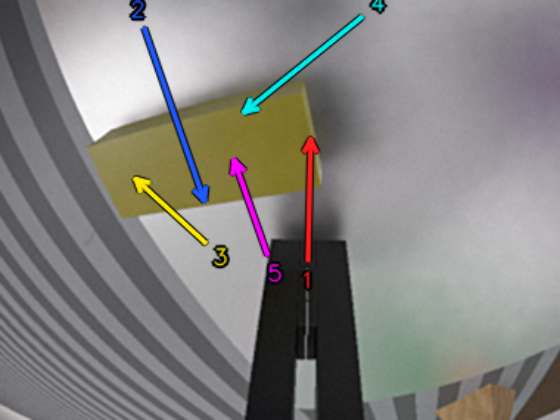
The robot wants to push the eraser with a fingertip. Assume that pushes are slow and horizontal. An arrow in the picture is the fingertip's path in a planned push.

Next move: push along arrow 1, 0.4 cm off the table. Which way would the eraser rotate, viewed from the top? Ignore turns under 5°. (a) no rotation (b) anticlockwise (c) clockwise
b

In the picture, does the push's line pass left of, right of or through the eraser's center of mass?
Right of it

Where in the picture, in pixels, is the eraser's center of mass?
(200, 154)
